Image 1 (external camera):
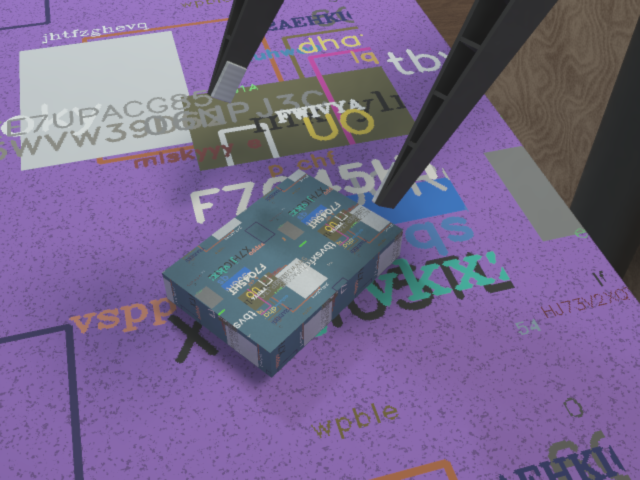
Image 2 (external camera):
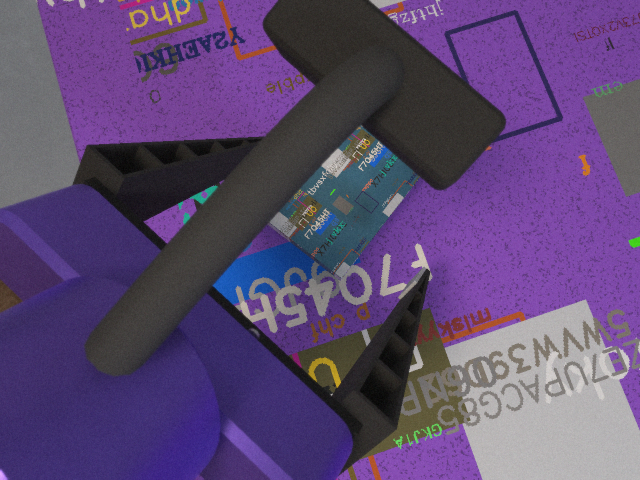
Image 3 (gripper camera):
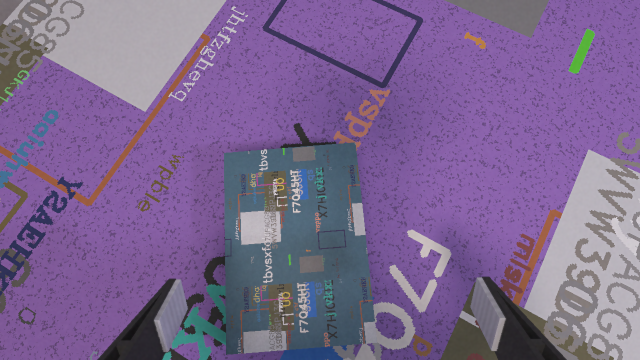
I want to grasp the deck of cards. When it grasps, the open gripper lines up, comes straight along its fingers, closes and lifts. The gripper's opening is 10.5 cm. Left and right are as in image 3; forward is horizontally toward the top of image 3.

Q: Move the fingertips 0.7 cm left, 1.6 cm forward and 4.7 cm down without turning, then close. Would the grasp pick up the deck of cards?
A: Yes

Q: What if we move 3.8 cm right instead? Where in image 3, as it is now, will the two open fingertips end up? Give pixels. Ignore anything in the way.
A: (287, 293) and (579, 292)

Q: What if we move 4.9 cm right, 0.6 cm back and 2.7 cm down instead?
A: (319, 305) and (564, 304)

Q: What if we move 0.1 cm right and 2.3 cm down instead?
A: (206, 289) and (452, 287)
